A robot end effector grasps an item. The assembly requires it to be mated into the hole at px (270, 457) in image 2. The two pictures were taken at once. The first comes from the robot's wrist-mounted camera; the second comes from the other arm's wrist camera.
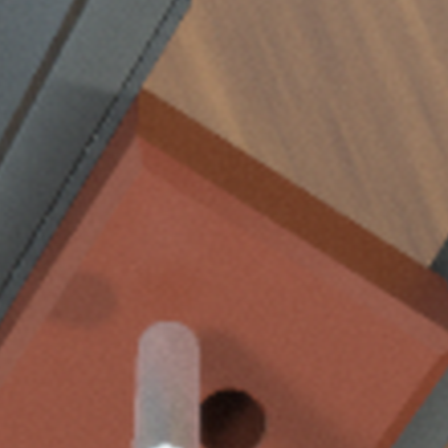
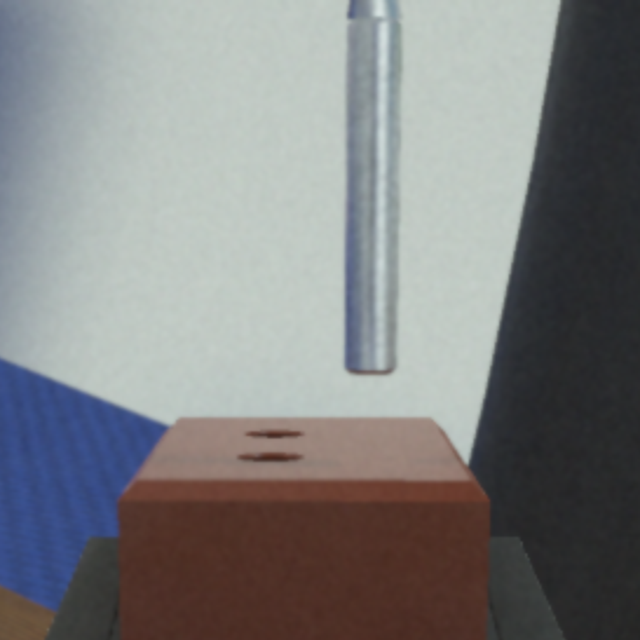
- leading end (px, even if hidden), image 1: (168, 348)
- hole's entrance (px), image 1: (229, 424)
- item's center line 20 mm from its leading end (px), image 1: (167, 423)
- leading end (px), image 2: (370, 373)
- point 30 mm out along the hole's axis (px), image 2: (270, 159)
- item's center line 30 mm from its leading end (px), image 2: (374, 57)
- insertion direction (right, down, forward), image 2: [0.00, 0.97, 0.24]
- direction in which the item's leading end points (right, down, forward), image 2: [0.00, 0.97, 0.24]
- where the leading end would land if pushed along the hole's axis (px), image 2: (369, 464)
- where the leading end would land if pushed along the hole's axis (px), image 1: (168, 317)
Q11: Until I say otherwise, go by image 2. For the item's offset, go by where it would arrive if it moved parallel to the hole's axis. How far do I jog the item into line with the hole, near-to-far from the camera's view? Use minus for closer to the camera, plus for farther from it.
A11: +5.5 mm
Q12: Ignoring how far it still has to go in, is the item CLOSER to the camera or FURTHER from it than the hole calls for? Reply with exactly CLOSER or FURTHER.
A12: CLOSER
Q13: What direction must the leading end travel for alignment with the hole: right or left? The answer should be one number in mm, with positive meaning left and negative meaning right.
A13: 10.2
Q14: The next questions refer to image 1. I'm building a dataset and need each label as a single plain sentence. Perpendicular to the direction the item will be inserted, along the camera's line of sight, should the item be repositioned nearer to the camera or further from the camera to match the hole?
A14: It should be repositioned further from the camera.
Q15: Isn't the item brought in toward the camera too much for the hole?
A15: Yes
